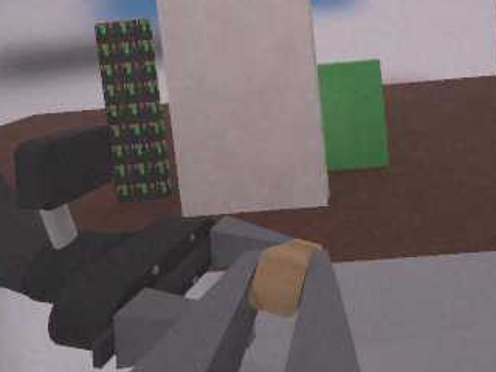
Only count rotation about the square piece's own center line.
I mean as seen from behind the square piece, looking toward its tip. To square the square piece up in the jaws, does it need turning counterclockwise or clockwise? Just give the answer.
counterclockwise

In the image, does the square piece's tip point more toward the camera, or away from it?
away
